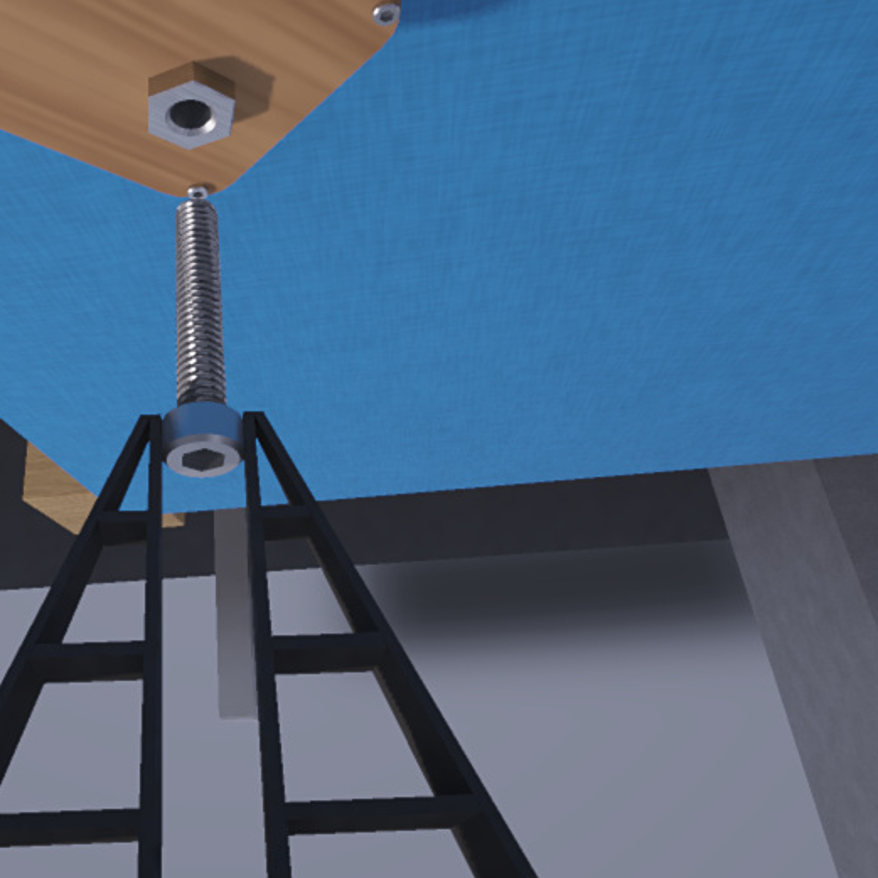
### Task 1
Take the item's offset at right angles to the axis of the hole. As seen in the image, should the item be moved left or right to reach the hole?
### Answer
Left
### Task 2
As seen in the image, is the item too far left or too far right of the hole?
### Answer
Too far right
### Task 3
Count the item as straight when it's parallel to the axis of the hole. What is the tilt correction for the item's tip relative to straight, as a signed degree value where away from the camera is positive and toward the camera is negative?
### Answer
-10°
